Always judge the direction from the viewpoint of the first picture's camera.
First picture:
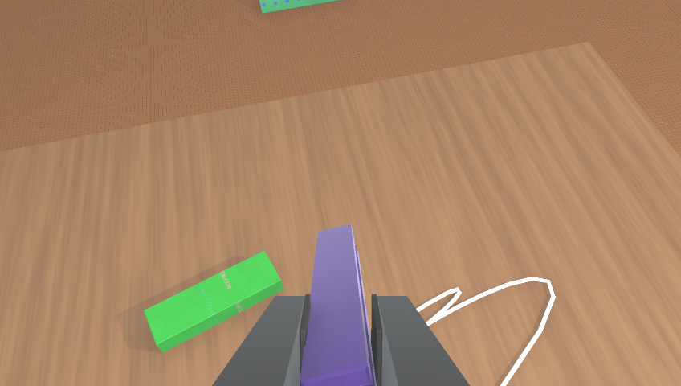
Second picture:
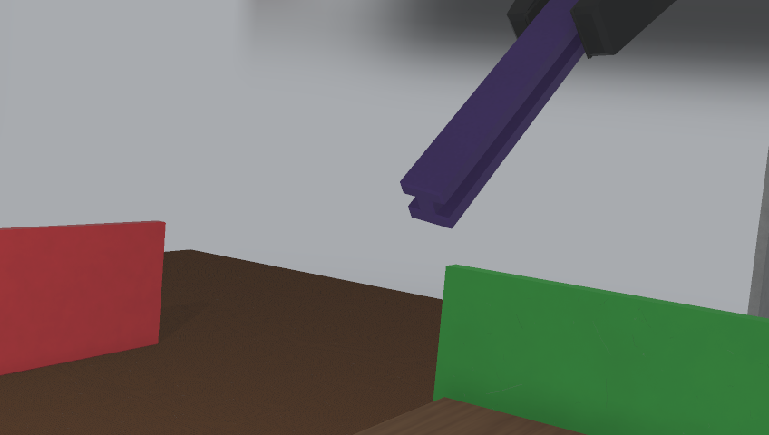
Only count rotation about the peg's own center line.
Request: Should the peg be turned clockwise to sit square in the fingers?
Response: yes

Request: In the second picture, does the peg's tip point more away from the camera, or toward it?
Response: toward
